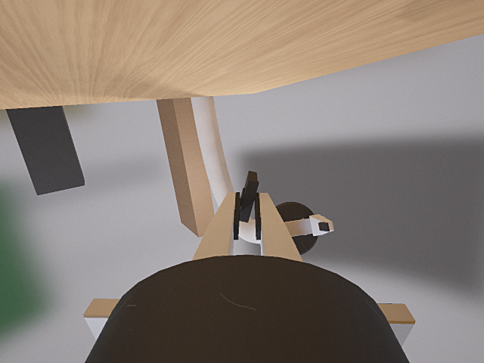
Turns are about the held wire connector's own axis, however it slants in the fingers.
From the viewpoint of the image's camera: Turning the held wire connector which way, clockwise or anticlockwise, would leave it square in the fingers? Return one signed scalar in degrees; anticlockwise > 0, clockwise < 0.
13
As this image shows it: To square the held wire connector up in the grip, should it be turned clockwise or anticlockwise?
Anticlockwise
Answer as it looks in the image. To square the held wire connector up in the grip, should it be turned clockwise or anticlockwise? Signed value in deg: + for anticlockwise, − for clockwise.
13
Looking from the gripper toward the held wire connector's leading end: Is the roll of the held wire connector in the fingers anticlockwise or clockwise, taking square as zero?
Clockwise
